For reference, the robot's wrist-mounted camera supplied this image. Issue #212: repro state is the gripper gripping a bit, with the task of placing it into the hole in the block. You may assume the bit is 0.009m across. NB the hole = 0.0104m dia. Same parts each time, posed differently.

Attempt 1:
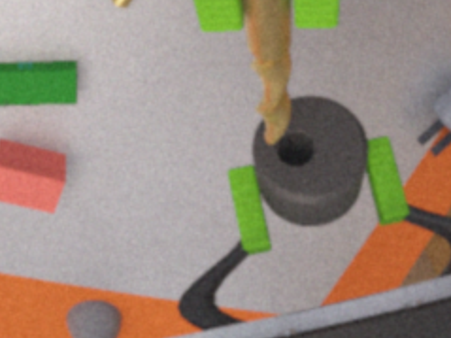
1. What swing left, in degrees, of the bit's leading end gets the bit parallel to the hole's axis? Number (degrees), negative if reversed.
-1
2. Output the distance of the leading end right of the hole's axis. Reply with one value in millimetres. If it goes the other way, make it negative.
-5.4
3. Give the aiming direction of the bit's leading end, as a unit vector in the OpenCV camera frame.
[0.00, 0.29, 0.96]

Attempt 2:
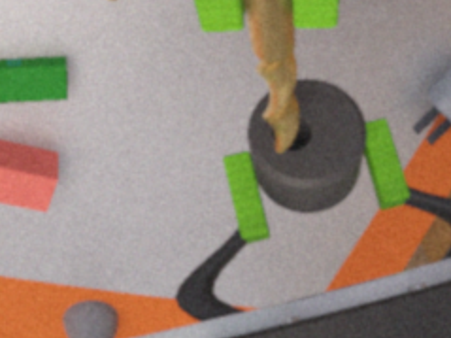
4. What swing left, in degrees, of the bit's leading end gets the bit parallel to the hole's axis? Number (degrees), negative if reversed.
0
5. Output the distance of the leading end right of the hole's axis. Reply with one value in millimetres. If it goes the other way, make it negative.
-2.4
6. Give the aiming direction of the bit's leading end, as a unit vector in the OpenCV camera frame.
[0.04, 0.33, 0.94]

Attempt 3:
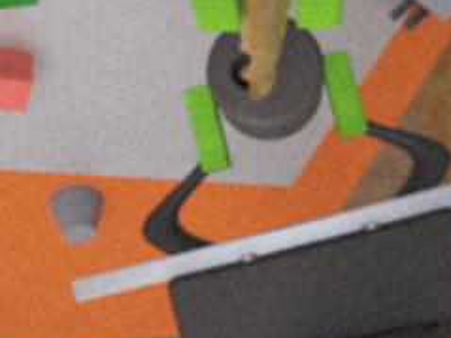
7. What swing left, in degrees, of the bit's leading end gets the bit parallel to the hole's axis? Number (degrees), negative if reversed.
-5
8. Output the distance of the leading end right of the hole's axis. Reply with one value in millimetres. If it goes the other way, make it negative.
0.7
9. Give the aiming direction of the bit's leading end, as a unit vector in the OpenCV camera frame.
[-0.07, 0.09, 0.99]

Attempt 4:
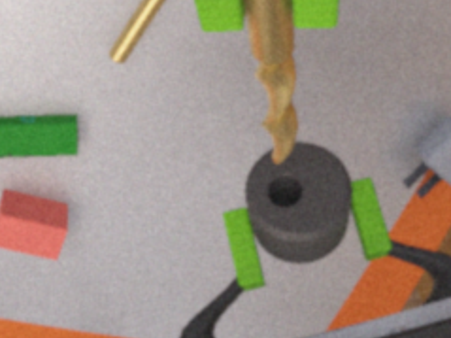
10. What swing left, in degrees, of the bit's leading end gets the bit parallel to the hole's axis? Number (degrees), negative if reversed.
0
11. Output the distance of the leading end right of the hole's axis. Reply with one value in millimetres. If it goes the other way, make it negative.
0.0
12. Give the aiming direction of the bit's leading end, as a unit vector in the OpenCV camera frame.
[0.03, 0.38, 0.92]

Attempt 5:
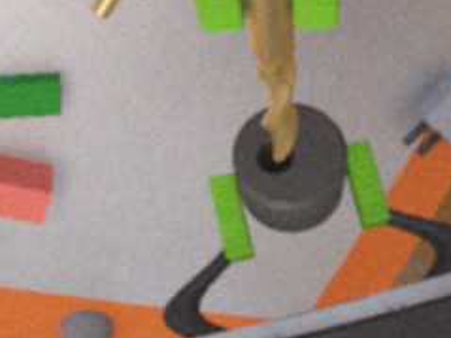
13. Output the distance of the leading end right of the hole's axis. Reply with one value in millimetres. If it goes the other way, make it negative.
2.0
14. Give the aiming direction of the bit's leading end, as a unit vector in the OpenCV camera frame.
[0.03, 0.37, 0.93]
